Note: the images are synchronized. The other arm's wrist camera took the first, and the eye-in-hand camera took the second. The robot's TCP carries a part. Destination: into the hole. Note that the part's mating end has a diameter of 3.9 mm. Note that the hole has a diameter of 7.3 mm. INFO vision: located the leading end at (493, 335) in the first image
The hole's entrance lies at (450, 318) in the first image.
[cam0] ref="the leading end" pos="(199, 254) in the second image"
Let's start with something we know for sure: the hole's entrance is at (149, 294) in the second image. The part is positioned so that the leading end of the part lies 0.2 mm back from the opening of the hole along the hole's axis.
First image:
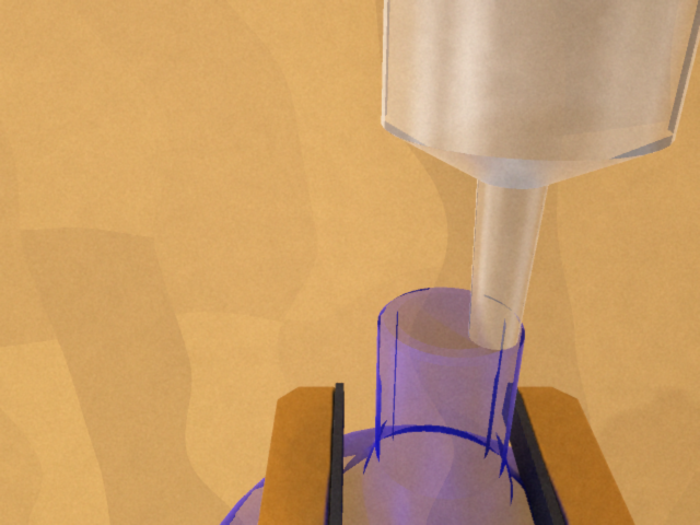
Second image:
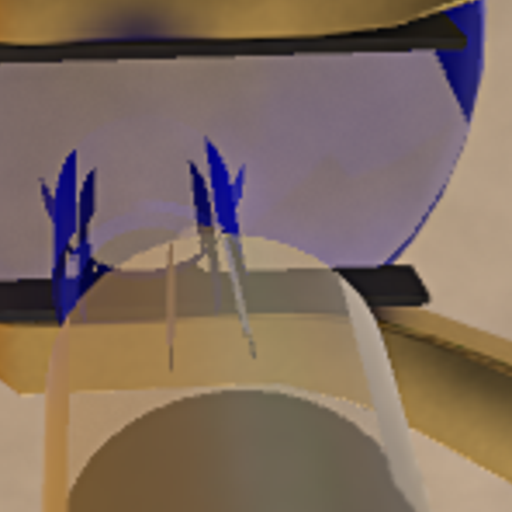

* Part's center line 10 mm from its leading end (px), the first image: (511, 184)
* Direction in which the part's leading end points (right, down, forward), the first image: [0.00, 0.90, 0.43]
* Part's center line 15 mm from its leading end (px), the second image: (218, 410)
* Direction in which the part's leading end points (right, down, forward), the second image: [0.03, -0.55, 0.83]
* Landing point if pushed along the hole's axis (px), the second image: (199, 252)
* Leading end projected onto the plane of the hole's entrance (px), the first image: (492, 337)

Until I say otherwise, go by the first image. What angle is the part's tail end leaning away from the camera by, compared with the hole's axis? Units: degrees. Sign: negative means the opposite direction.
0.0

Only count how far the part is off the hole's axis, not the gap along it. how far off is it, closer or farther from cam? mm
closer, 1.8 mm

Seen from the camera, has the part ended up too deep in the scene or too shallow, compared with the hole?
Too shallow

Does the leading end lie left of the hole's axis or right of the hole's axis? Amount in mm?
2.8 mm right

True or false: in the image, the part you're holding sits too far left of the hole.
False

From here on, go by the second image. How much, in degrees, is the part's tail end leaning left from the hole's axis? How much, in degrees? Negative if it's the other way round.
0.0
